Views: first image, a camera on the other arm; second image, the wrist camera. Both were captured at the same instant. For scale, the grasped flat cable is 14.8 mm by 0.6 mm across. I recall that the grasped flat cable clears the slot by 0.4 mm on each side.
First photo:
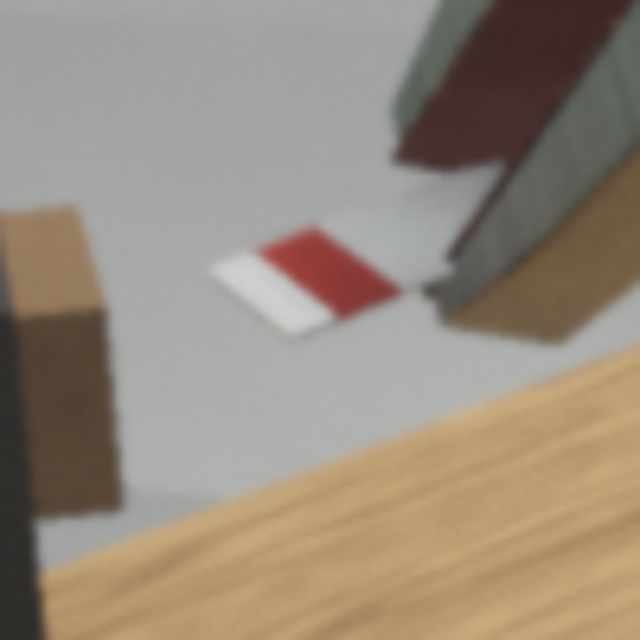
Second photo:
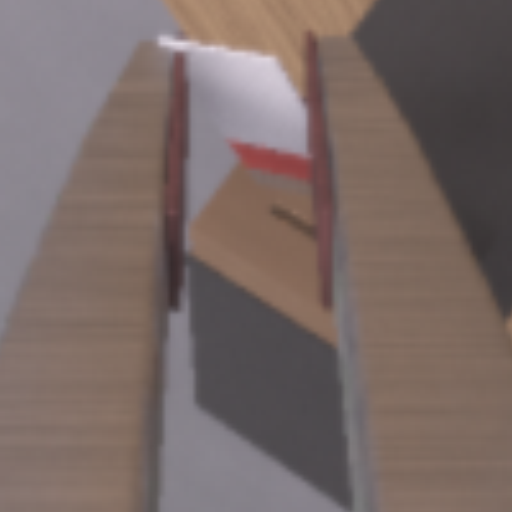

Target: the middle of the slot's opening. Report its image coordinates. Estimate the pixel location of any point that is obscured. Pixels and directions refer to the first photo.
(100, 351)
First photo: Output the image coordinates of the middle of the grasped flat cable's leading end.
(248, 306)
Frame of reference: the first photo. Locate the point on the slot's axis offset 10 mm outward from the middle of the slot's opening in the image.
(228, 337)
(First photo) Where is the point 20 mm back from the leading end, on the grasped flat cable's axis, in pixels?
(467, 213)
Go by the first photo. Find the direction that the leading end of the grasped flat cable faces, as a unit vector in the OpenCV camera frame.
[-0.88, 0.38, -0.30]
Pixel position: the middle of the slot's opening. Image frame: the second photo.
(327, 239)
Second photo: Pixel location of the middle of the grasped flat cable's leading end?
(312, 194)
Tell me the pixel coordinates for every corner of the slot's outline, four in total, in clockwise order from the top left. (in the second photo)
(276, 202), (385, 268), (380, 277), (271, 210)
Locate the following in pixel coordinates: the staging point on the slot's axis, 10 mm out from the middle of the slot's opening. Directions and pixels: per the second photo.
(329, 194)
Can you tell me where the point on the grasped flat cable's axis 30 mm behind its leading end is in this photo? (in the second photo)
(216, 49)
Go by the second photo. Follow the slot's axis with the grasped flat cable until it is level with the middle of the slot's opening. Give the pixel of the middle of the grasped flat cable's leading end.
(311, 248)
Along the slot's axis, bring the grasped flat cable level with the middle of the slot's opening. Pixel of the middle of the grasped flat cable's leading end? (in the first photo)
(97, 321)
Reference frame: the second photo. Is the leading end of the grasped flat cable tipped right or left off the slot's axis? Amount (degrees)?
Right, 20.4°
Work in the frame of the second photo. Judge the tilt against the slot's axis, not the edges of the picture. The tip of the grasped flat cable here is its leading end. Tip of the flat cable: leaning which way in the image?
Right
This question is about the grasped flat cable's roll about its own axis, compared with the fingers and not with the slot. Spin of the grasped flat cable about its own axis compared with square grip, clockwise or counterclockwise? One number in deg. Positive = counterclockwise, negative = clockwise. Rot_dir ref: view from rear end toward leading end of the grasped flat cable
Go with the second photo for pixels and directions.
-25.5
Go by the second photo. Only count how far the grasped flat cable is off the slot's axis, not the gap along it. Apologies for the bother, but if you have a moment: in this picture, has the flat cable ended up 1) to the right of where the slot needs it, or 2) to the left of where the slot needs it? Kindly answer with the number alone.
2
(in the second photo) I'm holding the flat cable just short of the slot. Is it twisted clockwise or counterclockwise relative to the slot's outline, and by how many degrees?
Counterclockwise, 9.4 degrees.
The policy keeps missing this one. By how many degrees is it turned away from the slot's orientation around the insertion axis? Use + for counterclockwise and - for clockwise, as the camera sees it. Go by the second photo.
9.4°
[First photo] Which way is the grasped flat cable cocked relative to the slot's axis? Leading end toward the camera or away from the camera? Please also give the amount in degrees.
Toward, 13.0°
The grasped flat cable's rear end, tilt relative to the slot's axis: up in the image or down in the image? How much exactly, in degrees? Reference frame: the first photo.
Up, 16.0°
